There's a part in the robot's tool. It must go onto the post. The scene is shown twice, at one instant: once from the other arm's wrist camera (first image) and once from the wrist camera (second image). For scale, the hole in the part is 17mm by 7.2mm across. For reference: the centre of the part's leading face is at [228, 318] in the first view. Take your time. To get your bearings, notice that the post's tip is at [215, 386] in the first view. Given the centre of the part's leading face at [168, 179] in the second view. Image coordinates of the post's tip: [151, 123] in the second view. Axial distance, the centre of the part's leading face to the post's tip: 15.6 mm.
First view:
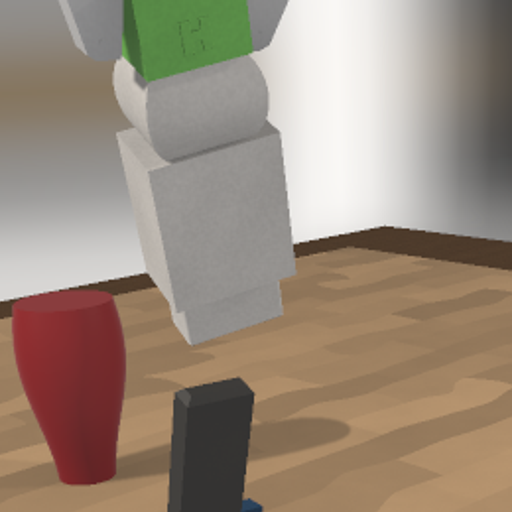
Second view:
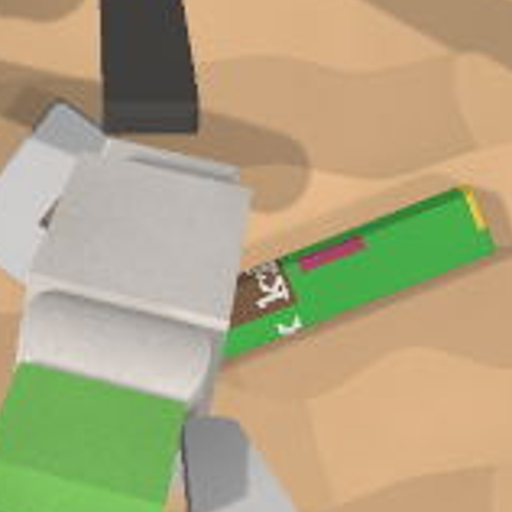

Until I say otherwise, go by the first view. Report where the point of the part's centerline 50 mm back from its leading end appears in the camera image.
[186, 67]
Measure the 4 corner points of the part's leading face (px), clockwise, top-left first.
[172, 321], [263, 291], [284, 315], [190, 347]
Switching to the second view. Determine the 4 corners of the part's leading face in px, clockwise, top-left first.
[107, 136], [240, 166], [228, 222], [99, 192]
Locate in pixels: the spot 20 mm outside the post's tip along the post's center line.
[158, 198]
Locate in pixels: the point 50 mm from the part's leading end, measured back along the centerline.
[98, 419]
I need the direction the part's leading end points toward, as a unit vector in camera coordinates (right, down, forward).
[0.22, -0.42, 0.88]
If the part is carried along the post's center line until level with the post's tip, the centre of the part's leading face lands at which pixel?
[162, 122]
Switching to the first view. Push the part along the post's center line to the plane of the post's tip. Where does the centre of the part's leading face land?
[222, 384]
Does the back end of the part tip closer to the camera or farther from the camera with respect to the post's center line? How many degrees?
closer, 4°
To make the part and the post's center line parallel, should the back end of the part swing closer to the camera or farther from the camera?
farther
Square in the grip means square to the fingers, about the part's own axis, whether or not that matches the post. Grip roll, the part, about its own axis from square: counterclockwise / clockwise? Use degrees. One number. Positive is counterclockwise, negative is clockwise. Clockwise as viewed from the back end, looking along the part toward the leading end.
-7
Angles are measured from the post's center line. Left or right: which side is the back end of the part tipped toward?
Left
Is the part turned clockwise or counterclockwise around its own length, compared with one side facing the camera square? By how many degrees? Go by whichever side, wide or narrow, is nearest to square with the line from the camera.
counterclockwise, 17°
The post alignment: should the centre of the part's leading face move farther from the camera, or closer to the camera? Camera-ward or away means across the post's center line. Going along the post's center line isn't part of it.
closer
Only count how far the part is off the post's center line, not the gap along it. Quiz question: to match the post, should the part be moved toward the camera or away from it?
Toward it
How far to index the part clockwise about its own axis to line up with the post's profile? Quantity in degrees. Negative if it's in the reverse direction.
-6
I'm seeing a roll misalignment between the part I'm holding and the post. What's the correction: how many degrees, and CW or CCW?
6° CCW
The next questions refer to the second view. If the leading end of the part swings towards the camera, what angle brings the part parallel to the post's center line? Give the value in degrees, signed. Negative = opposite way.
4
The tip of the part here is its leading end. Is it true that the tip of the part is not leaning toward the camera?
Yes
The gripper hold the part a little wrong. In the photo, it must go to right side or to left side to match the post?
Left side
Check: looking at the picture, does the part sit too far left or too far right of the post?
Too far right
